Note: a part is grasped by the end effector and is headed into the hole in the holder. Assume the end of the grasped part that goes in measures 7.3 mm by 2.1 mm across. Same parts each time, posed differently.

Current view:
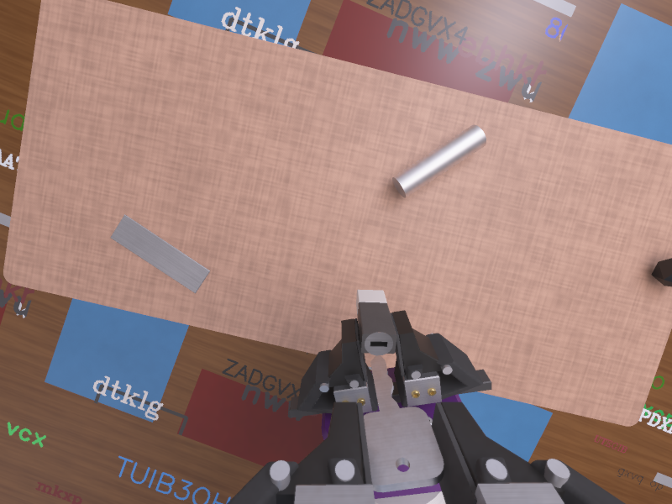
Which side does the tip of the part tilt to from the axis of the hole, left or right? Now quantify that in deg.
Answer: Left, 1.7 degrees
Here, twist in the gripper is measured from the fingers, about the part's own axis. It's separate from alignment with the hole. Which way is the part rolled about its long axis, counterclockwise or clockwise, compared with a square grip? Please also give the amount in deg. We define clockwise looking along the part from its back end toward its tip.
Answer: Counterclockwise, 11.4 degrees
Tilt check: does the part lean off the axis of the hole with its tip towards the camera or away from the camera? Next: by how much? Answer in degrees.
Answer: Towards, 1.1 degrees
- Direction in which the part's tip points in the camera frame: [-0.03, -0.36, 0.93]

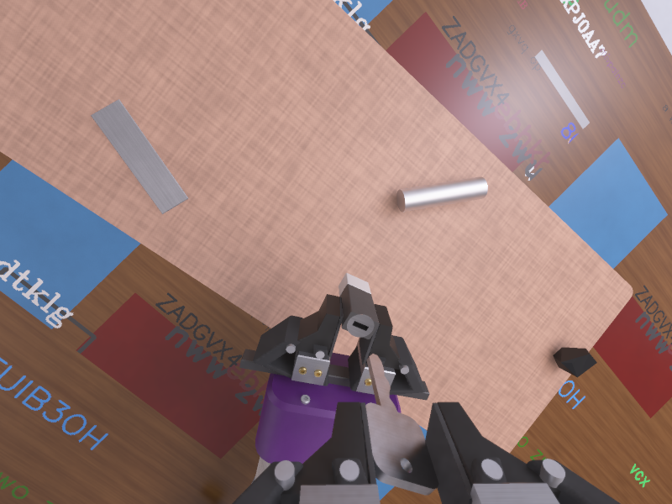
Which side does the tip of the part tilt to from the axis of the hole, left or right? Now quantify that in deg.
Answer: Left, 2.1 degrees
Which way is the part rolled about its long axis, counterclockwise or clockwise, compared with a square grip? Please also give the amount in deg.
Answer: Clockwise, 27.6 degrees
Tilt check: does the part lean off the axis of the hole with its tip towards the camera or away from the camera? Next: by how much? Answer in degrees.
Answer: Towards, 1.7 degrees
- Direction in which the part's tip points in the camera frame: [-0.07, -0.38, 0.92]

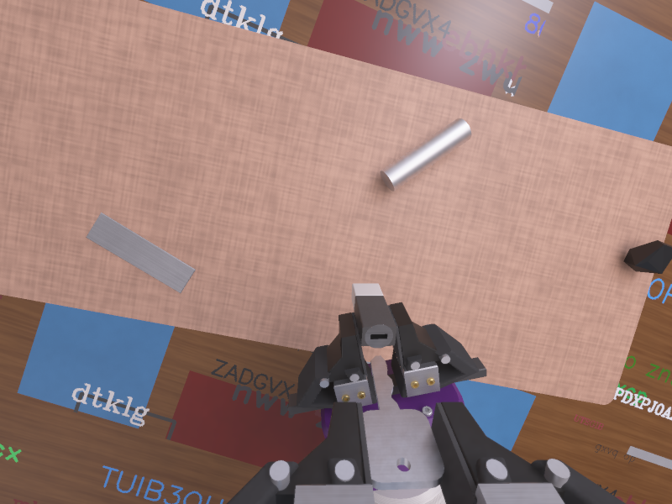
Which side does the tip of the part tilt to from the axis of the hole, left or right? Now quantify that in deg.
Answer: Right, 1.9 degrees
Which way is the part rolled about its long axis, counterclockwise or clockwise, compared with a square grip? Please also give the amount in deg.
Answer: Counterclockwise, 2.2 degrees
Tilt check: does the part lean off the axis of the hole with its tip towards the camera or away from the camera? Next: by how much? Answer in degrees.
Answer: Away, 0.6 degrees
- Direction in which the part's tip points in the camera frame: [-0.03, -0.36, 0.93]

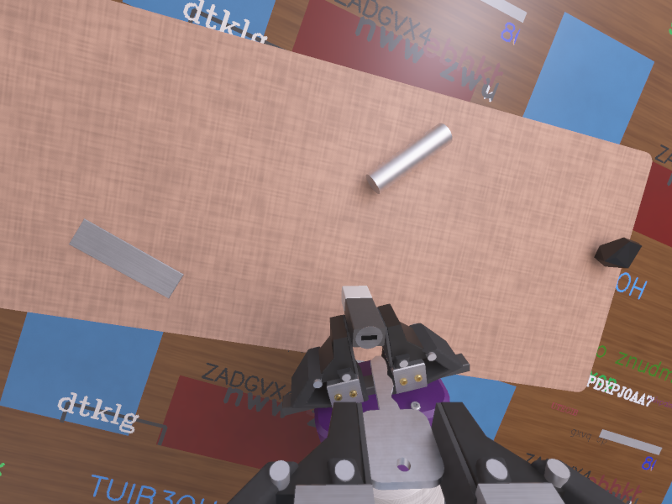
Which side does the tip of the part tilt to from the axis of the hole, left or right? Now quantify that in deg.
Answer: Right, 4.6 degrees
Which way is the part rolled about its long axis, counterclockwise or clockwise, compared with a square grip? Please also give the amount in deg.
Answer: Counterclockwise, 2.3 degrees
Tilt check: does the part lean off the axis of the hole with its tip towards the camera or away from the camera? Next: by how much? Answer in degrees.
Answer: Away, 2.0 degrees
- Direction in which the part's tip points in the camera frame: [-0.03, -0.36, 0.93]
